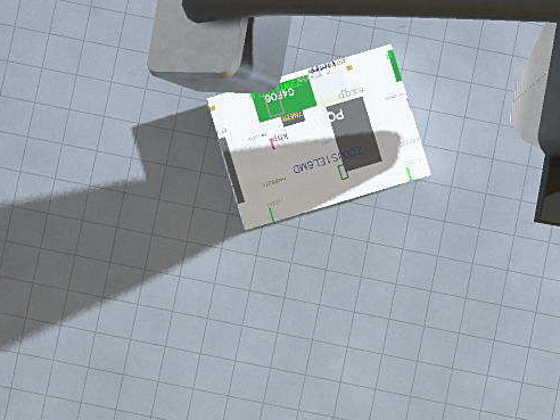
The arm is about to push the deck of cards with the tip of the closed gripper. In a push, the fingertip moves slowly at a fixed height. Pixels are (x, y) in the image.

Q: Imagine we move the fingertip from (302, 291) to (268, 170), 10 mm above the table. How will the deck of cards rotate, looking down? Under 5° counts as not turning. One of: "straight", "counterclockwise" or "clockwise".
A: clockwise

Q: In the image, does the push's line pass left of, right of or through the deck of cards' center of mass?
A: Left of it

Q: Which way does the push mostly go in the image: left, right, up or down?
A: up
